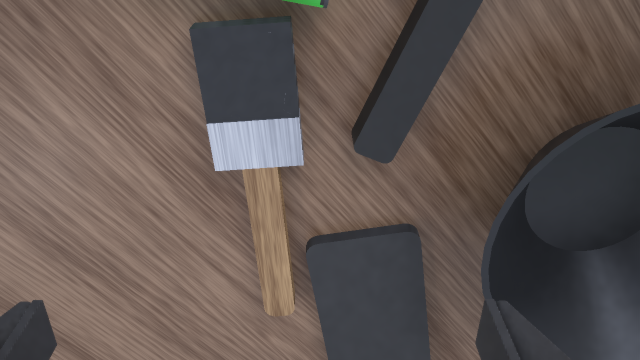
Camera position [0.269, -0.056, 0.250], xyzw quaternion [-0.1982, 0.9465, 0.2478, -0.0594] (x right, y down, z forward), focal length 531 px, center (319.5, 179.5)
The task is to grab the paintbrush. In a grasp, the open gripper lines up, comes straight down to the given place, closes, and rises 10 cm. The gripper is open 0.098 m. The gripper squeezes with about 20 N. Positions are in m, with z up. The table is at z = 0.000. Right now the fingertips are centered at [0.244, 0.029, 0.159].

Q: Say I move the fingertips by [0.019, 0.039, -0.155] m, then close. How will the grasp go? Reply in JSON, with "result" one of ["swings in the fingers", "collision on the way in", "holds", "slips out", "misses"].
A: {"result": "holds"}
